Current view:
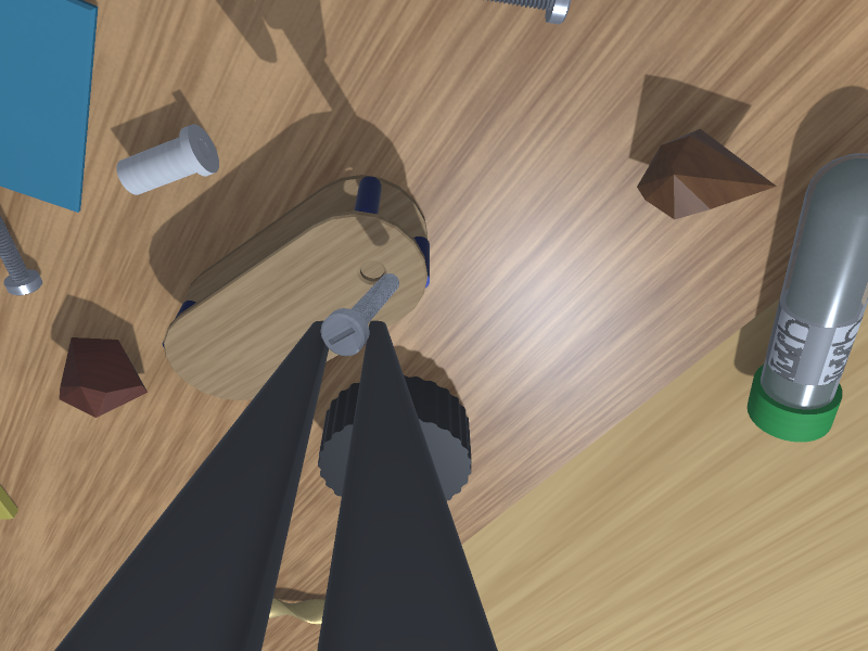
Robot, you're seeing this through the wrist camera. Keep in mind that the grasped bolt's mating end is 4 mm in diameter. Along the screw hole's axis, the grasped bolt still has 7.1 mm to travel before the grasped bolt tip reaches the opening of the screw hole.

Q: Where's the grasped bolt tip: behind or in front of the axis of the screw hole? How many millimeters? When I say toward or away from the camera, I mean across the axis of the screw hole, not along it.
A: In front, 3.1 mm
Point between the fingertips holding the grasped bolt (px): (350, 328)
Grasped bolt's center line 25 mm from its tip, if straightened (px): (383, 366)
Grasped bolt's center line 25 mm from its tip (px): (344, 332)
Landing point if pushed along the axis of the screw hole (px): (392, 262)
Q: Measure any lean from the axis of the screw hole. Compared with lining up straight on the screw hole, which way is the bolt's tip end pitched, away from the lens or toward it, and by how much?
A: Away from the lens, 13°
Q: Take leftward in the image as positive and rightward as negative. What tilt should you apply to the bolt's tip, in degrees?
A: 16°
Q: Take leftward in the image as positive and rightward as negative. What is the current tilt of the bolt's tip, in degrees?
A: -16°
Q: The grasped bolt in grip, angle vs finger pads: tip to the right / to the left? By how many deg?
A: Right, 14 degrees
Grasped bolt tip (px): (390, 282)
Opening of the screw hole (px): (372, 272)
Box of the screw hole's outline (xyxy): [359, 262, 384, 282]
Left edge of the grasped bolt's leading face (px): (381, 280)
